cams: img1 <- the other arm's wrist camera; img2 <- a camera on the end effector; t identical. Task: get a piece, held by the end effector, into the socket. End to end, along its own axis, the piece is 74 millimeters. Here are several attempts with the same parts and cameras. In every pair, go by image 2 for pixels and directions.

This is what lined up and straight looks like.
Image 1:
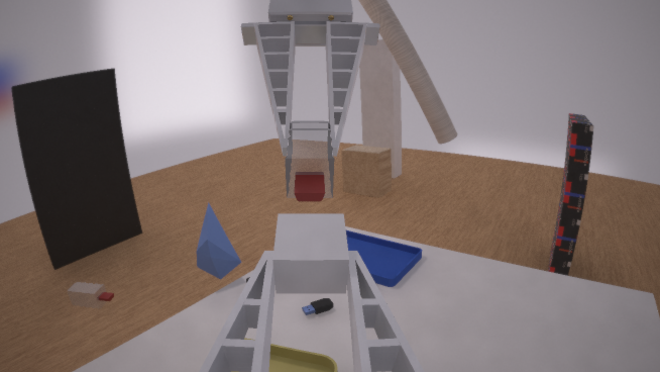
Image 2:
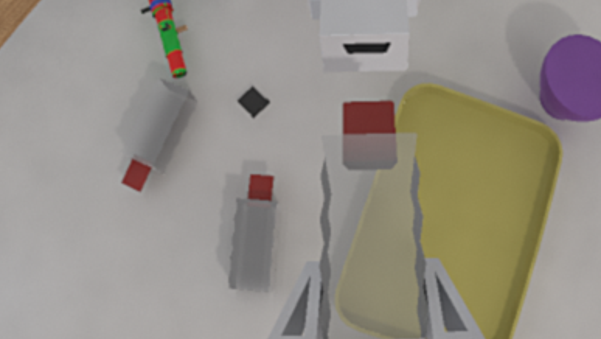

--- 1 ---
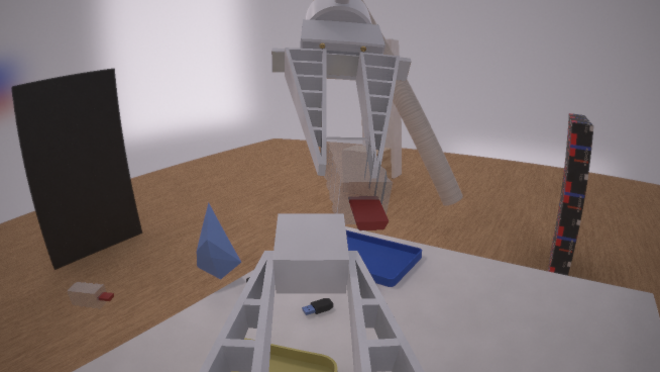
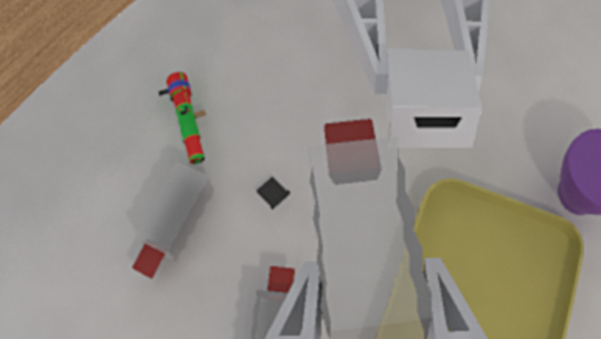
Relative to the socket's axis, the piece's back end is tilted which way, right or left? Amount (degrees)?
Right, 5.6°
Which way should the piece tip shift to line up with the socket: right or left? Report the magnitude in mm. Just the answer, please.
Right, 29 mm
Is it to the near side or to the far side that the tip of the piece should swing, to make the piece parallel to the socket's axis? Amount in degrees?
Far side, 1.2°
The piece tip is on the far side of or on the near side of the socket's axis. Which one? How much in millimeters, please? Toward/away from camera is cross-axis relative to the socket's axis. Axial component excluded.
Near side, 3 mm
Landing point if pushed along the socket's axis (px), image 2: x=348, y=124

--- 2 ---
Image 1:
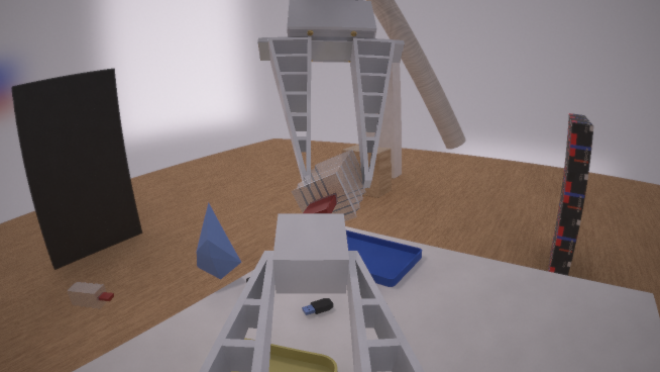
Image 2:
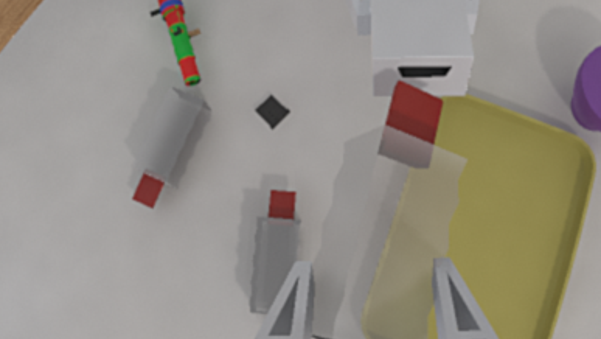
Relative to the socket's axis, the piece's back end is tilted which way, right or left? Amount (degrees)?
Left, 16.5°
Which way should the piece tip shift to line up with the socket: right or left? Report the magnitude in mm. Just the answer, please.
Right, 3 mm
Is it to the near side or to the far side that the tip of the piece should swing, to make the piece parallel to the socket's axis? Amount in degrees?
Far side, 10.2°
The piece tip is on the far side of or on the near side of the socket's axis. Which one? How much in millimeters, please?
Far side, 1 mm
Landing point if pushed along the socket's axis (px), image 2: x=415, y=73
